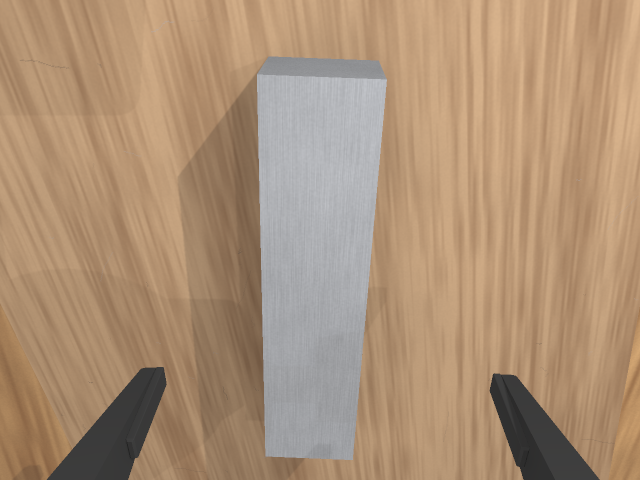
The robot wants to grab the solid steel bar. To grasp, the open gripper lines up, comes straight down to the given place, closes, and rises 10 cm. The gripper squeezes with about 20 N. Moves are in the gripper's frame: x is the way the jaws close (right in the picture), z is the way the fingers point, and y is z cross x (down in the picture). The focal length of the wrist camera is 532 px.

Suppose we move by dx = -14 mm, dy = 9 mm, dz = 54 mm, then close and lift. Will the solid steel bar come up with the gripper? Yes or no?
Yes

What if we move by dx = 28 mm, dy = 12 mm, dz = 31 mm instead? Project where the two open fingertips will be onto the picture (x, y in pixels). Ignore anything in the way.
(297, 334) and (555, 339)

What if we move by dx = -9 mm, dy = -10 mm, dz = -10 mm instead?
(100, 373) and (464, 380)

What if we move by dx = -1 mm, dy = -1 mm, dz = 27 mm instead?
(190, 305) and (463, 310)
